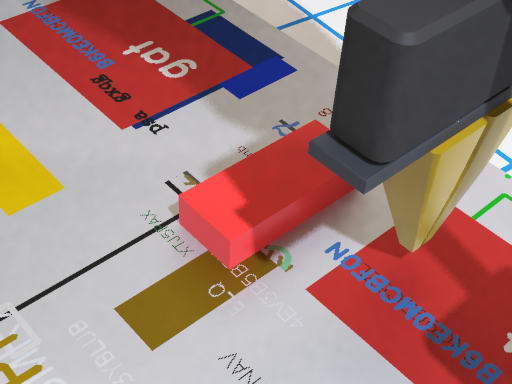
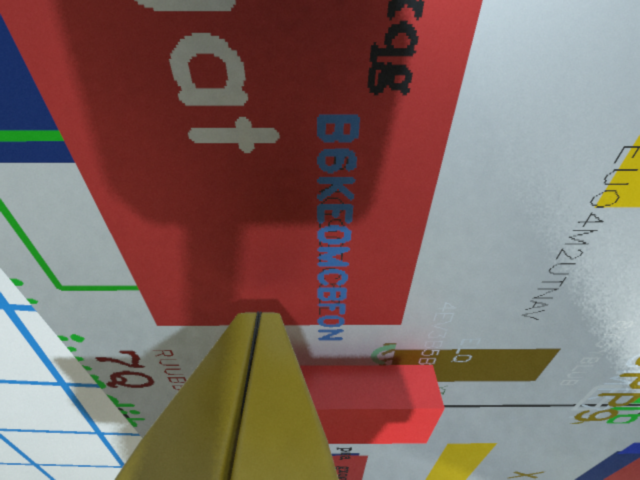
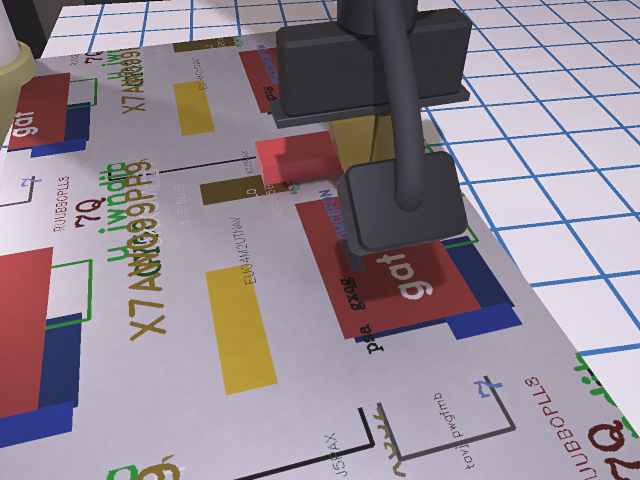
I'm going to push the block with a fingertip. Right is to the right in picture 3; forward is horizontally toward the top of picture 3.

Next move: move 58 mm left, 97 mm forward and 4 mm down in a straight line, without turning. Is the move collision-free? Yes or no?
No
